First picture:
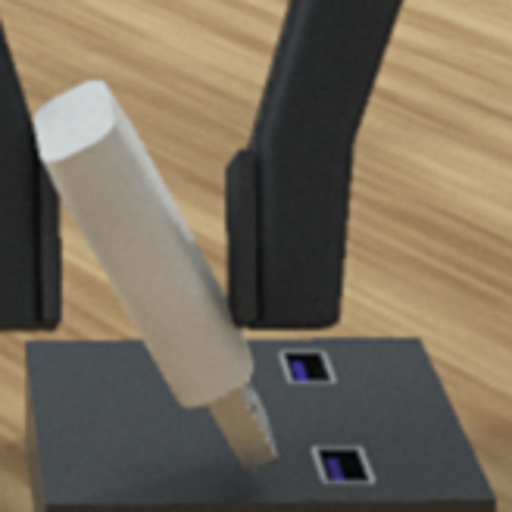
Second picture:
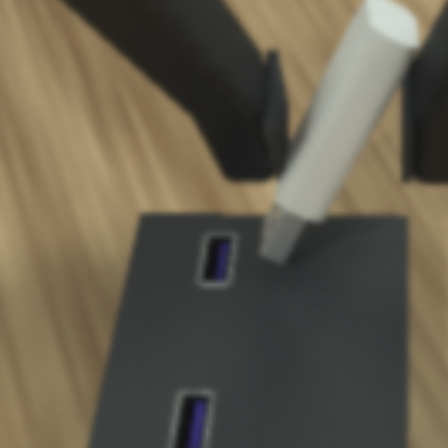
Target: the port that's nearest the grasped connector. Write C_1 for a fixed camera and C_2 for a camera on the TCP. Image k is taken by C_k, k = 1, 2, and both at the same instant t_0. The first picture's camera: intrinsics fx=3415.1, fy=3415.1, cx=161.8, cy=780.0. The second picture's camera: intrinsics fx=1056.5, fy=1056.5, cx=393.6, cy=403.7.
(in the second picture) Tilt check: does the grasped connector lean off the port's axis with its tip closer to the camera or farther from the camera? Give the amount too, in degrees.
6 degrees closer

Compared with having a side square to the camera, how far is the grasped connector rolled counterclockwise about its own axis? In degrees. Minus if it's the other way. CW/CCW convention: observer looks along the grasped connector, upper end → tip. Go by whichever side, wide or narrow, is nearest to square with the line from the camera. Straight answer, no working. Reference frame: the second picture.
13

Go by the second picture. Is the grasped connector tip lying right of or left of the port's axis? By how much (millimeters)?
10.9 mm right

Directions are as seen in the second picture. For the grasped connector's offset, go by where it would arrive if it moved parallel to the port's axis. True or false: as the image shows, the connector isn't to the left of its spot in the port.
True

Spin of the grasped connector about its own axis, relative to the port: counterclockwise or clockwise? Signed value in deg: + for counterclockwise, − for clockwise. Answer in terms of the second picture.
0

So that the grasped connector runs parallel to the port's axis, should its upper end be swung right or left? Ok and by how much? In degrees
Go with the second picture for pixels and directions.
30 degrees left

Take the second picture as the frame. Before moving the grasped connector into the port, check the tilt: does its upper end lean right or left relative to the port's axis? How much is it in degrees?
30 degrees right
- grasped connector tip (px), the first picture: (255, 442)
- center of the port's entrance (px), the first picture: (342, 465)
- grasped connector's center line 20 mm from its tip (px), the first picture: (182, 314)
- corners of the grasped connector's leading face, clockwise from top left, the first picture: (231, 425), (264, 409), (279, 459), (245, 475)
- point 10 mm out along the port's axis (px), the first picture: (345, 386)
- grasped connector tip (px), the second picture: (273, 242)
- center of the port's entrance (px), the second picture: (217, 259)
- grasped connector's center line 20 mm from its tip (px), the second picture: (318, 158)
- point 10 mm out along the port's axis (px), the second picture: (210, 220)
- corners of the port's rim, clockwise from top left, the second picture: (207, 235), (234, 235), (227, 283), (199, 283)
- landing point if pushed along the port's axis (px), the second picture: (274, 255)
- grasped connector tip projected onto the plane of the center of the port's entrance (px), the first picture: (254, 469)
